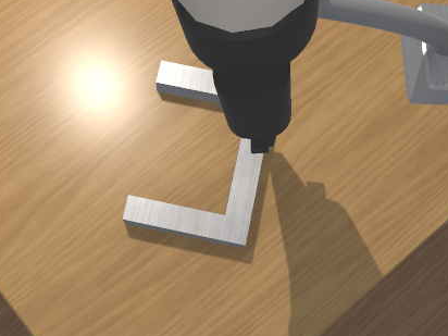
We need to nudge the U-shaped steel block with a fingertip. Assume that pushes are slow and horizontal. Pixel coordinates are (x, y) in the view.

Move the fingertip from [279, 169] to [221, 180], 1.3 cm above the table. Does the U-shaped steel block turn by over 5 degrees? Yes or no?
Yes
